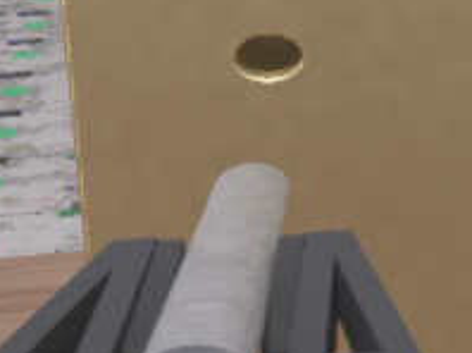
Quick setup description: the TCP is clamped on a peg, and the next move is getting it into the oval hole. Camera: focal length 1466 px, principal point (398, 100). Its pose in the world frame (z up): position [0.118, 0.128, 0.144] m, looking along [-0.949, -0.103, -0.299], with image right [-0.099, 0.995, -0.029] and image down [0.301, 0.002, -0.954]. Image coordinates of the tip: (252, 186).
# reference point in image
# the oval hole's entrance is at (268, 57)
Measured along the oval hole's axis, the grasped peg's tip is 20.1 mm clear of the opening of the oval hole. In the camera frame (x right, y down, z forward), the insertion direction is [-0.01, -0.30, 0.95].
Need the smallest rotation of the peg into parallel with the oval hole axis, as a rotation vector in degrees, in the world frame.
[-1, 8, -1]
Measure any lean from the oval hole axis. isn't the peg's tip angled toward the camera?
no
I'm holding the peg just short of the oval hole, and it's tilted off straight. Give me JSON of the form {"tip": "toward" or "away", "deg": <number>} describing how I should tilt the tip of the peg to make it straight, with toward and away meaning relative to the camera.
{"tip": "toward", "deg": 9}
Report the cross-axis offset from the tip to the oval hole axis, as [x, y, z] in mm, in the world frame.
[-0.1, 0.5, 7.4]
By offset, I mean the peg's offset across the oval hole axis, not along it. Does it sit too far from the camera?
Yes.
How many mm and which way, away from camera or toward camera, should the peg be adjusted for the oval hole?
7.3 mm toward the camera.
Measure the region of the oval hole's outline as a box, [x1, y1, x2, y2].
[234, 35, 301, 79]
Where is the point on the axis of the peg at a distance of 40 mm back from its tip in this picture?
(216, 306)
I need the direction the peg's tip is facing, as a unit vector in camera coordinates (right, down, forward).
[-0.04, -0.15, 0.99]
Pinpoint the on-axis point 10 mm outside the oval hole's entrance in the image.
(261, 83)
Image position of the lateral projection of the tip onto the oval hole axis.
(253, 114)
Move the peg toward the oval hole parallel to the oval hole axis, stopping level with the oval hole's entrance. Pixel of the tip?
(266, 122)
